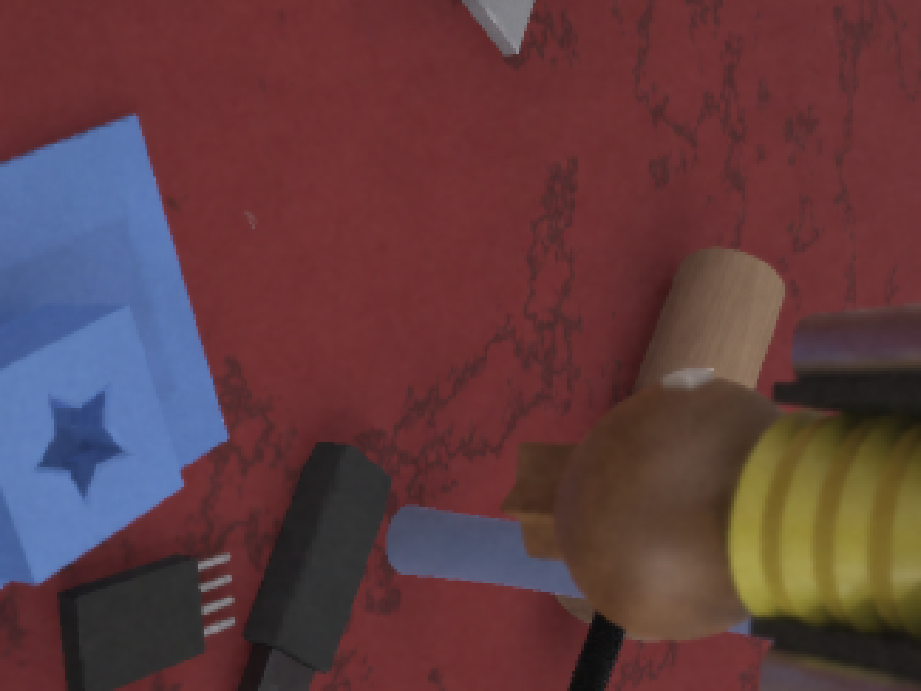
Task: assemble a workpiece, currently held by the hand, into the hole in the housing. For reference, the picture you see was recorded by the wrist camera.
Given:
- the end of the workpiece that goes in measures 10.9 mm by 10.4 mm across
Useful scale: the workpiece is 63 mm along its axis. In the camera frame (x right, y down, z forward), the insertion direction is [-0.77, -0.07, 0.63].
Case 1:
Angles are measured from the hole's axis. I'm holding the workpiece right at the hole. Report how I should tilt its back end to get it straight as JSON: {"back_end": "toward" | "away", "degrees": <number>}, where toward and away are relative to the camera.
{"back_end": "away", "degrees": 3}

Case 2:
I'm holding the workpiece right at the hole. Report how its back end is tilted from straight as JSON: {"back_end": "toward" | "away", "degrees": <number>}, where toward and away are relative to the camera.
{"back_end": "toward", "degrees": 3}

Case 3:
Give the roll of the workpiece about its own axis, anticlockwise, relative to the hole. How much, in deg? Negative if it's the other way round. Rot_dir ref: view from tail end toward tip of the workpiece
-14

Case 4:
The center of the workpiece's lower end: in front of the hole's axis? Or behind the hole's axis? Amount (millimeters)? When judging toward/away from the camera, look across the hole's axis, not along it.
behind, 2 mm

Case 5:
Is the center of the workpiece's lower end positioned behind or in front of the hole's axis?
behind

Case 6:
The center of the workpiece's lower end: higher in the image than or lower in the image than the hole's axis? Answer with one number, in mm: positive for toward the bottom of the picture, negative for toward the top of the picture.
+1

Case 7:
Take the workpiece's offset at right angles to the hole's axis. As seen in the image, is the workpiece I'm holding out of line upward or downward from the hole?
downward

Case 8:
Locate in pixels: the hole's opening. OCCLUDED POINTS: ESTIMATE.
[83, 441]

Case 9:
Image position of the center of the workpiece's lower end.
[532, 495]

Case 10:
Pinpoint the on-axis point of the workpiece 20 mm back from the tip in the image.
[736, 510]

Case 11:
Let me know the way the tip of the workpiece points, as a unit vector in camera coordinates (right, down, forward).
[-0.74, -0.05, 0.67]

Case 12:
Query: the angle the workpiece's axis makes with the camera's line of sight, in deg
57°

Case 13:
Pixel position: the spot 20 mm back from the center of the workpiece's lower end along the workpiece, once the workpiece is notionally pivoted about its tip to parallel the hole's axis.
[740, 516]

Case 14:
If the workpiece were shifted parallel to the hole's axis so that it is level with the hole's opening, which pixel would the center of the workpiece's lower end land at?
[93, 451]
